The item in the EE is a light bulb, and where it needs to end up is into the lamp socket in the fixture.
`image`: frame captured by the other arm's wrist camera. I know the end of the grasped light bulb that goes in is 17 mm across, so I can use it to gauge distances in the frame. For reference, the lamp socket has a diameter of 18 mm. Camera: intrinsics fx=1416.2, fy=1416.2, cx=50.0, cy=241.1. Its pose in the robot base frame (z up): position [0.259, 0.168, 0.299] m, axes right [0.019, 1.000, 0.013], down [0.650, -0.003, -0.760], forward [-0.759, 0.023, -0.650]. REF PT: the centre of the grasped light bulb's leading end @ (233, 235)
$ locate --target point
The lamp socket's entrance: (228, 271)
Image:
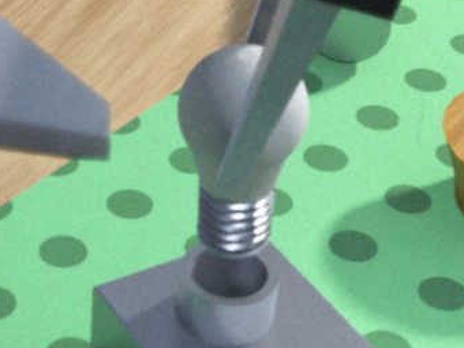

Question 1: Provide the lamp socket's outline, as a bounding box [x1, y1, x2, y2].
[190, 246, 267, 298]
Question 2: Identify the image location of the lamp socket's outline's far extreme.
(232, 246)
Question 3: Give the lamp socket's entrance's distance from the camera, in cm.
32.9 cm
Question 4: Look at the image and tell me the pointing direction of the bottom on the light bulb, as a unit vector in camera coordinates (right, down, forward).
[0.03, 0.75, 0.66]
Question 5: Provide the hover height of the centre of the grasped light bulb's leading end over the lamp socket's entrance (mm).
11 mm
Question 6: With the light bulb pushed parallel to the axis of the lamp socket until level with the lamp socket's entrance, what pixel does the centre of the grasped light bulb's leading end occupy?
(228, 271)
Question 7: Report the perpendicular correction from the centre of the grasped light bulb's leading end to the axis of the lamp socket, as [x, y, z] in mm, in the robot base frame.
[0.2, 0.0, 0.0]
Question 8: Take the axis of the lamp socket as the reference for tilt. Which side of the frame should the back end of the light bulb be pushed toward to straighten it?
Right
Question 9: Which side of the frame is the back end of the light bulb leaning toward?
Left
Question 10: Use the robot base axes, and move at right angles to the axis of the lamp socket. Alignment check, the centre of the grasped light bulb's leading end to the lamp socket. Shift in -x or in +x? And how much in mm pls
0 mm
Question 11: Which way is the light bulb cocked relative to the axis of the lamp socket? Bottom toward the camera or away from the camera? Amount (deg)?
away, 1°
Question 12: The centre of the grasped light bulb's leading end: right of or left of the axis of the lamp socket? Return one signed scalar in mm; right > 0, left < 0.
0
